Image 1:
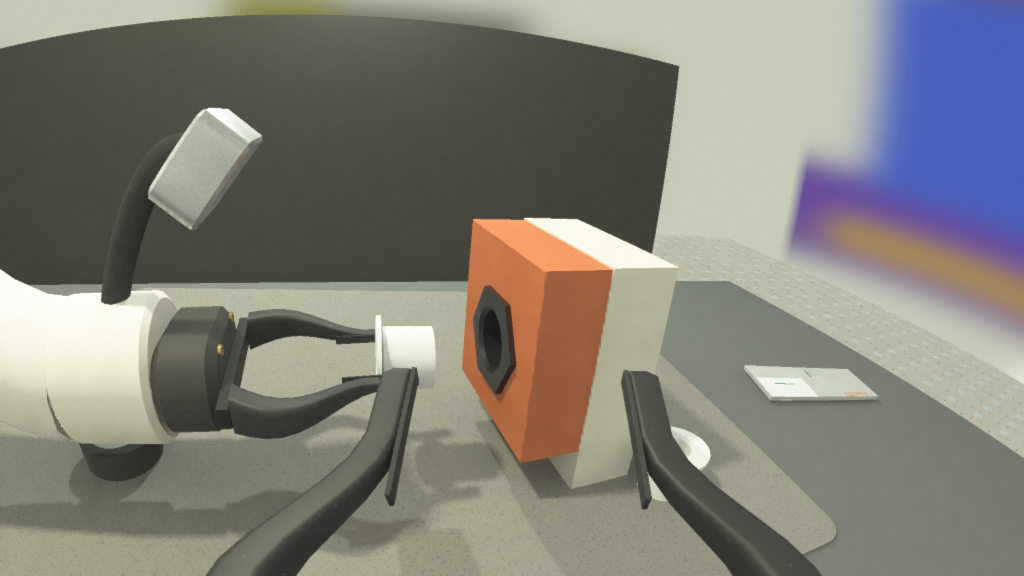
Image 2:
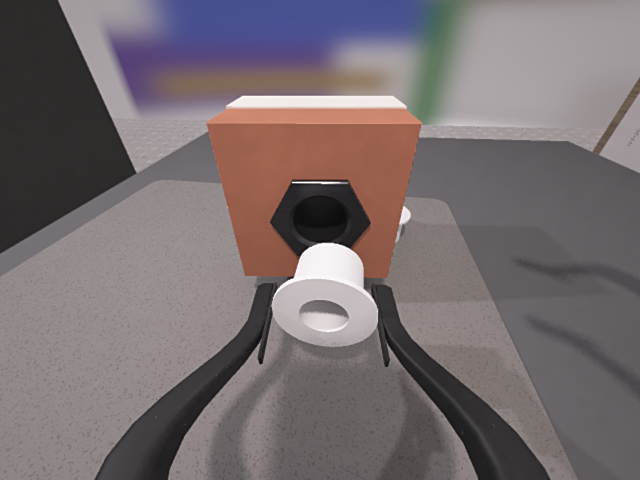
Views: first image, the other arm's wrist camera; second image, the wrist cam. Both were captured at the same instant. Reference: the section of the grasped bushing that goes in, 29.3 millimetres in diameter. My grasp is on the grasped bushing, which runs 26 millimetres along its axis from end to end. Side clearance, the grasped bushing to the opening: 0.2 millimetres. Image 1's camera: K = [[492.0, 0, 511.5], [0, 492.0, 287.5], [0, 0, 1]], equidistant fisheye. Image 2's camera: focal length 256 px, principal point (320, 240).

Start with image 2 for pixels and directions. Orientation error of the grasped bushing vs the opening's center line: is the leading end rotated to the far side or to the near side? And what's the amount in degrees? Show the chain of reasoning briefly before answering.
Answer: Leading end at (330, 269)
20 mm back along its center line: (325, 304)
If it were straight, that would be at (331, 304)
The difference has a component of 0.2 px to the near side
At about 1.66 px/mm, that's 0.2 / 1.66 = 0.1 mm
Its tail end leans asin(0.1 / 20) = 0° that way
Answer: 0°
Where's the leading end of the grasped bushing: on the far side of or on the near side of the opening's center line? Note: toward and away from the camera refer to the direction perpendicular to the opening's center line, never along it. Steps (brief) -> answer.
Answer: Image 2: leading end at (330, 269), opening at (320, 223)
Image 1: leading end at (431, 357), opening at (489, 339)
Let g be the gap along the axis, d the offset away from image 2's camera, and s the offset to the right in image 2
s ≈ 5.3 mm
In image 2 it looks 20.3 mm out along the axis: 0.55 g + 0.83 d - 0.03 s = 20.3
In image 1 it looks 27.8 mm out along the axis: 0.94 g + 0.15 d - 0.3 s = 27.8
Solving: g = 30.6 mm, d = 4.4 mm
Answer: Far side
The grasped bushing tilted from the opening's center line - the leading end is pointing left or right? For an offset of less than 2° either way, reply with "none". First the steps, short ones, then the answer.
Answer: Leading end at (330, 269)
20 mm back along its center line: (325, 304)
If it were straight, that would be at (331, 304)
The difference has a component of 5.8 px left
At about 2.58 px/mm, that's 5.8 / 2.58 = 2.2 mm
Its tail end leans asin(2.2 / 20) = 6° that way, so its leading end points right
Answer: Right
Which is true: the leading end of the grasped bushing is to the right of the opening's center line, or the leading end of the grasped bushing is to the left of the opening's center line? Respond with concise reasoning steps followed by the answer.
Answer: Leading end at (330, 269), opening at (320, 223)
Gap along the axis ≈ 30.5 mm
Pushed straight in, it lands at (329, 230)
Its miss has a component of 9.8 px right
Scale that way ≈ 1.85 px/mm
Offset = 9.8 / 1.85 = 5.3 mm
Answer: Right
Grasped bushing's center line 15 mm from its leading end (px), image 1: (399, 357)
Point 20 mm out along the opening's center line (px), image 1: (450, 342)
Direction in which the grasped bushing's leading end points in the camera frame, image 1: [0.96, 0.01, 0.29]
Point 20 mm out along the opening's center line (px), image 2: (319, 246)
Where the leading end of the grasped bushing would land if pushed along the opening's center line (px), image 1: (492, 352)
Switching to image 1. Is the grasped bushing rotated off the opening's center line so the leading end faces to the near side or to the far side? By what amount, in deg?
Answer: Near side, 6°
